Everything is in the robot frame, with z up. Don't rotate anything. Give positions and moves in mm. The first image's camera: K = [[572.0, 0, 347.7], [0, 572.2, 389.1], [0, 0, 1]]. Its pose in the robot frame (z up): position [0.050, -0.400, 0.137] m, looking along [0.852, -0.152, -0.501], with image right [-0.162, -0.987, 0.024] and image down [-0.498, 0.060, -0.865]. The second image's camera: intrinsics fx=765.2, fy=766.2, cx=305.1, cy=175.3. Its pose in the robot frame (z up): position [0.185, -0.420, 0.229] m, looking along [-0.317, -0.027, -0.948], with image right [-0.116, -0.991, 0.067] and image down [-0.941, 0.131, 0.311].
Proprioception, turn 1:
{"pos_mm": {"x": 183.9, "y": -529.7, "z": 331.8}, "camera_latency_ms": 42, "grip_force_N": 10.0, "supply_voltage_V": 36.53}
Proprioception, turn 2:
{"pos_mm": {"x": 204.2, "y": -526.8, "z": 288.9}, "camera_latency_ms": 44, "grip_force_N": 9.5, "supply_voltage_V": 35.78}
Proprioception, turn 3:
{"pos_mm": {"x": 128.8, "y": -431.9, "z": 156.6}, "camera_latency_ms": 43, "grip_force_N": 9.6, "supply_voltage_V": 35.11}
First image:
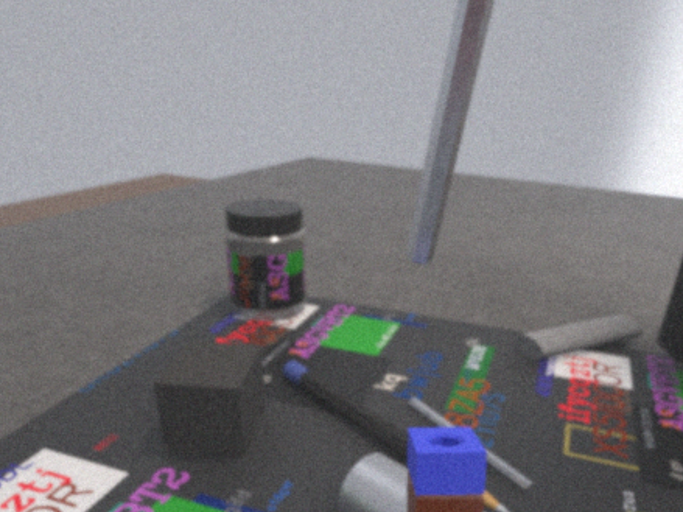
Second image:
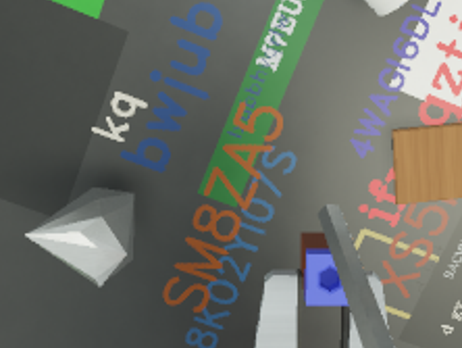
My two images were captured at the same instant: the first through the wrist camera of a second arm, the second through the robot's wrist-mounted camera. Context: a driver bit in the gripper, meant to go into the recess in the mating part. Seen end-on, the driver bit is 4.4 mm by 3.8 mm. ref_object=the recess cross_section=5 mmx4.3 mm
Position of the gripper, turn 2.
{"x": 204.2, "y": -526.8, "z": 288.9}
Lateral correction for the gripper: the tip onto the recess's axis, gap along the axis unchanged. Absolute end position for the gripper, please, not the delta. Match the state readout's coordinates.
{"x": 113.0, "y": -431.7, "z": 160.7}
